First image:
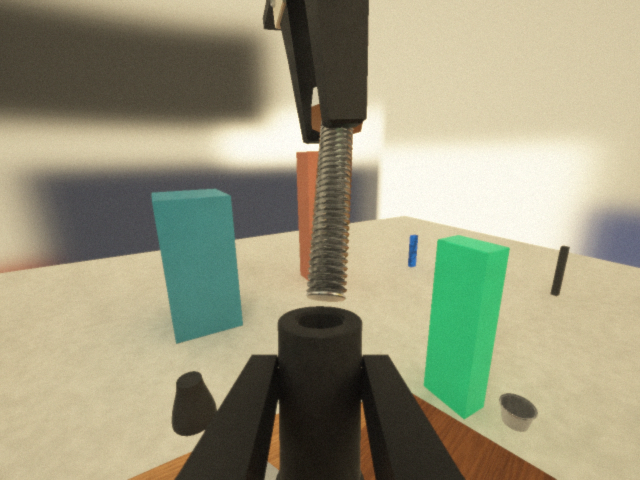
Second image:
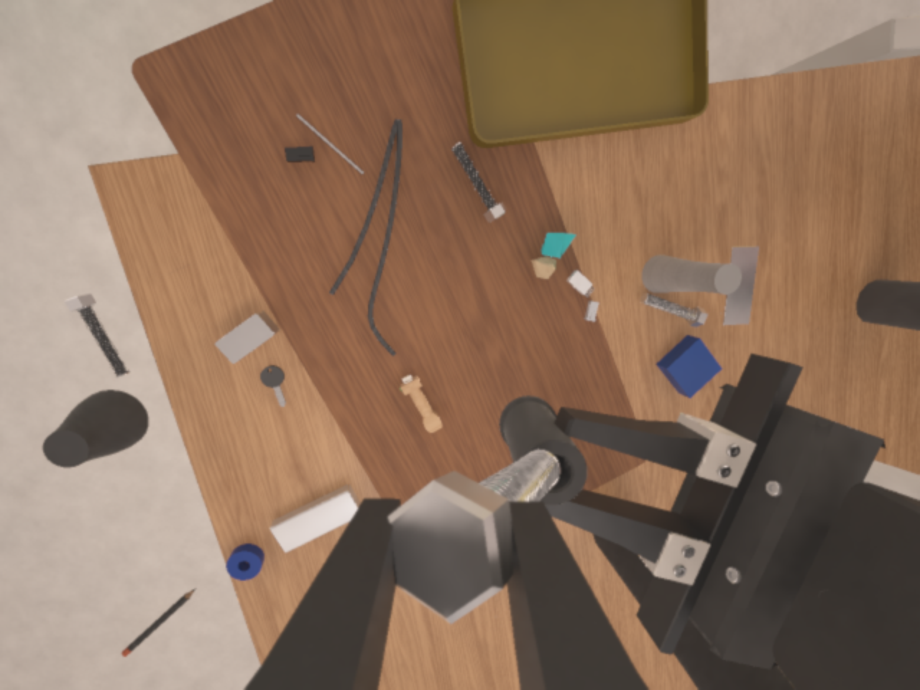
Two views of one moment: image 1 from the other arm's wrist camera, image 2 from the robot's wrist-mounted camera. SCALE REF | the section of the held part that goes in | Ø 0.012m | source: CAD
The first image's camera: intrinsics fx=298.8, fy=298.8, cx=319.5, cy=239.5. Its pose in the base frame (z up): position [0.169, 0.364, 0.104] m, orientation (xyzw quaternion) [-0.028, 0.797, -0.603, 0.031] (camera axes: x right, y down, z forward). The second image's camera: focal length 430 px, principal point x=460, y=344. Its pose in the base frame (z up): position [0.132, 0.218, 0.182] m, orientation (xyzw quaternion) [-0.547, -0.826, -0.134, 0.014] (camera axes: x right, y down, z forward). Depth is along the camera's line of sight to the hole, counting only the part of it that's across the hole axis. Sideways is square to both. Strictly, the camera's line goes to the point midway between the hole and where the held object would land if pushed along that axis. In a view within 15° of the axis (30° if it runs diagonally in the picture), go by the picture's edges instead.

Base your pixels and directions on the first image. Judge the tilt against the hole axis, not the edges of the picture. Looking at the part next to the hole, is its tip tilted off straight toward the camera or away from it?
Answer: Its tip is tilted off toward the camera.

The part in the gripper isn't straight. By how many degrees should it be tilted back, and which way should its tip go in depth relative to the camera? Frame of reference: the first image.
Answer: 26°, tip away from the camera

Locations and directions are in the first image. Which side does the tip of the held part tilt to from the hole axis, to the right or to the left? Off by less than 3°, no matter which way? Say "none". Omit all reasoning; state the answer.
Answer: left

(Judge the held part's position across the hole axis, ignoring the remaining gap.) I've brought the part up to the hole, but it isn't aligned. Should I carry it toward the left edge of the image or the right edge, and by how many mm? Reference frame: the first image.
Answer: The left edge, 1.6 mm

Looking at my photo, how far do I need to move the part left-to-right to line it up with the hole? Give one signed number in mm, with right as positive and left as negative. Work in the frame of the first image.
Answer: -1.6 mm

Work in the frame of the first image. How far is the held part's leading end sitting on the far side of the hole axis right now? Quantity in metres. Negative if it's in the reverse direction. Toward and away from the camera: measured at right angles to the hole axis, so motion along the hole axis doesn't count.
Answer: +0.0054
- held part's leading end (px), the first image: x=325, y=298
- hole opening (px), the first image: x=319, y=318
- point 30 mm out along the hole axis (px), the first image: x=319, y=206
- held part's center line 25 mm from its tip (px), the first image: x=331, y=218
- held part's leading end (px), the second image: x=541, y=468
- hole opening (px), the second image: x=553, y=473
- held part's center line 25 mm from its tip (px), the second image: x=520, y=485
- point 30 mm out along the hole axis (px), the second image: x=578, y=524
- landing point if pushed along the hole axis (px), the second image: x=539, y=463
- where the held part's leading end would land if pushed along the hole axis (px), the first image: x=325, y=312

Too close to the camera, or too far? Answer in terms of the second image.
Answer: Too close.

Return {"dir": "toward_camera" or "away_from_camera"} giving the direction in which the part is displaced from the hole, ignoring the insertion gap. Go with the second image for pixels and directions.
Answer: {"dir": "toward_camera"}
